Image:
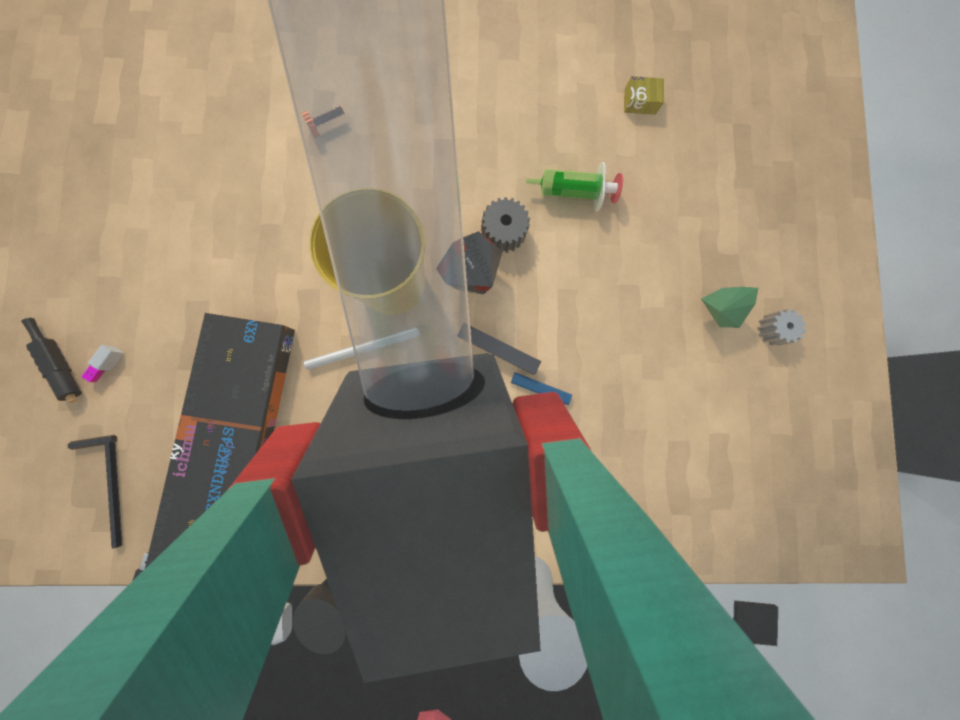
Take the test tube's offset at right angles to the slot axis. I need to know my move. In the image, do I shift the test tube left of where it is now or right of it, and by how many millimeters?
Right of it, 1.0 mm

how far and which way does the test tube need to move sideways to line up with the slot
1.0 mm right

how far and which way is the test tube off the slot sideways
1.0 mm left

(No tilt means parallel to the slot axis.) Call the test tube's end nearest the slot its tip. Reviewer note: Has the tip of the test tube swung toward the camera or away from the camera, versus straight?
The tip has swung 7° away from the camera.
